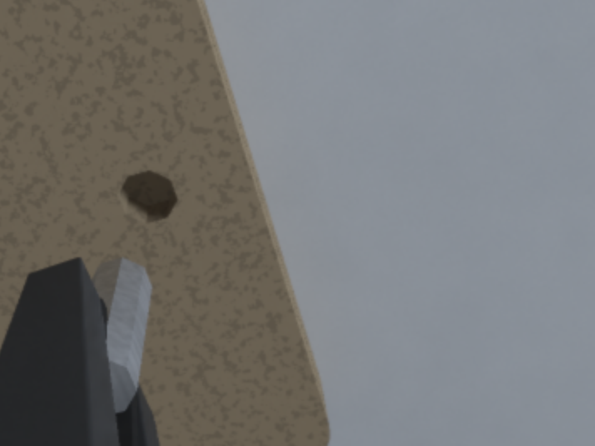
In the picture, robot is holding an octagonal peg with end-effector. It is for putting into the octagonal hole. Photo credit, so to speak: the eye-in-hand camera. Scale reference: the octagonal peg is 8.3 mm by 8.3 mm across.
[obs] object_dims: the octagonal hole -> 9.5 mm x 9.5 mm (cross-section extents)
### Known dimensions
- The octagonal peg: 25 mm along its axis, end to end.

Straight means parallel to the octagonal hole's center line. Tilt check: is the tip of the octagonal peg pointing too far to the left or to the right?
right
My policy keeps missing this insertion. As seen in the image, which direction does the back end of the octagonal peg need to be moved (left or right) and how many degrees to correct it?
Right, 2 degrees
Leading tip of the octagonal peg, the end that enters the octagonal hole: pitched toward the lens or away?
Away
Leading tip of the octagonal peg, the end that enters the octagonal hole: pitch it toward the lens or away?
Toward the lens
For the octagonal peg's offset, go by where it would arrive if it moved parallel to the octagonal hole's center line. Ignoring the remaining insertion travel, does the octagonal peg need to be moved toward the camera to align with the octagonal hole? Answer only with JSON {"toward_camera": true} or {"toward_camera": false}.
{"toward_camera": true}
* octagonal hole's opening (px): (147, 197)
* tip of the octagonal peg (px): (121, 284)
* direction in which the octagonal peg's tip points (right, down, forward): [0.07, -0.46, 0.89]
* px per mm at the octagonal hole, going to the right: 5.9
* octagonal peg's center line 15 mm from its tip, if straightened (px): (111, 347)
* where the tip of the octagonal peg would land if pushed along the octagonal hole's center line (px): (133, 200)
